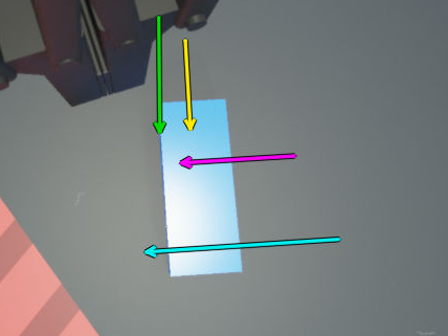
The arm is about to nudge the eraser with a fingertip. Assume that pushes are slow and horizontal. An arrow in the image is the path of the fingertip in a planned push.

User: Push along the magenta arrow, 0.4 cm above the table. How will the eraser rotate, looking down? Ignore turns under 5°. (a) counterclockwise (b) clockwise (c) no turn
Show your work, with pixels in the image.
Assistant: The push goes from (294, 155) to (181, 162).
In the image, it goes mostly left.
The center of mass is at (197, 186).
The push's line passes above the center of mass.
Pushing left, above the center of mass, turns it counterclockwise.
Answer: a
